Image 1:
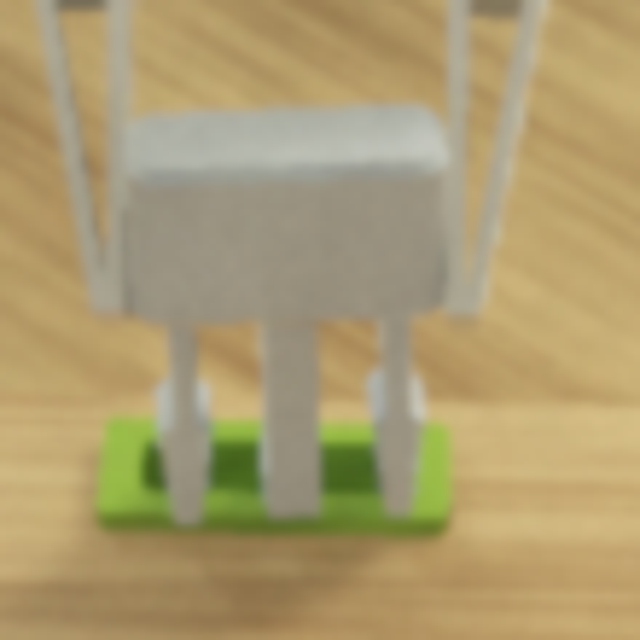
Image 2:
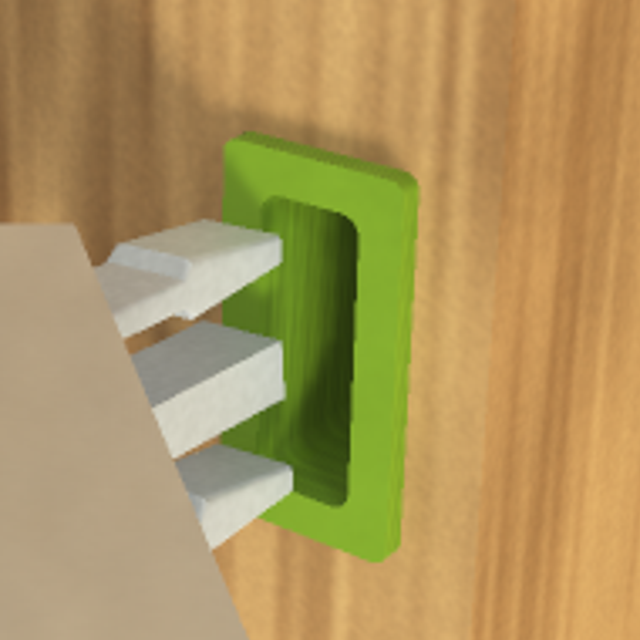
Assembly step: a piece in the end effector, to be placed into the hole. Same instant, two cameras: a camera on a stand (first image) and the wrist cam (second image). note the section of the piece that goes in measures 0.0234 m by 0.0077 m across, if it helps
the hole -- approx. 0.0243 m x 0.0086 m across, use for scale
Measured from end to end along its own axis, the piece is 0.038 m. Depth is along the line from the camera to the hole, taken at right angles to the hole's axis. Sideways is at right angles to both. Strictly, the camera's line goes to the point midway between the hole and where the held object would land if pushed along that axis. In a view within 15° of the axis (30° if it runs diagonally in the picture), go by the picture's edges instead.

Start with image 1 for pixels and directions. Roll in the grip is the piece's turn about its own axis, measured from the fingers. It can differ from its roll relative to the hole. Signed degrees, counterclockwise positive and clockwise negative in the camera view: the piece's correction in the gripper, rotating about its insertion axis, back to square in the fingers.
-5°

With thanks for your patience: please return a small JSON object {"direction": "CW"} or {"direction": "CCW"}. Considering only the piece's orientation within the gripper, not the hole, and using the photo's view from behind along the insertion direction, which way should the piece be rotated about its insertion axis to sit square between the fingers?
{"direction": "CW"}

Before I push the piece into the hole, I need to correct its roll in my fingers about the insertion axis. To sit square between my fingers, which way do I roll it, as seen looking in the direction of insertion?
Clockwise

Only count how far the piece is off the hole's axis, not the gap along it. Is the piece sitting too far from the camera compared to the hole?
No

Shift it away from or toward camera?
Away

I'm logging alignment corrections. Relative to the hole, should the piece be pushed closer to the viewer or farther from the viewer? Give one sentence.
It should be pushed farther from the viewer.

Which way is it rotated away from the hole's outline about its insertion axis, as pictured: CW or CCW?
CCW

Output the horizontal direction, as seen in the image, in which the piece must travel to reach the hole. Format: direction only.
left

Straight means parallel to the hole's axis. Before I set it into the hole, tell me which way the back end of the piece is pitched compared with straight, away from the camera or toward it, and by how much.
Toward the camera by 3°

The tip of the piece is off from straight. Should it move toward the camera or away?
toward
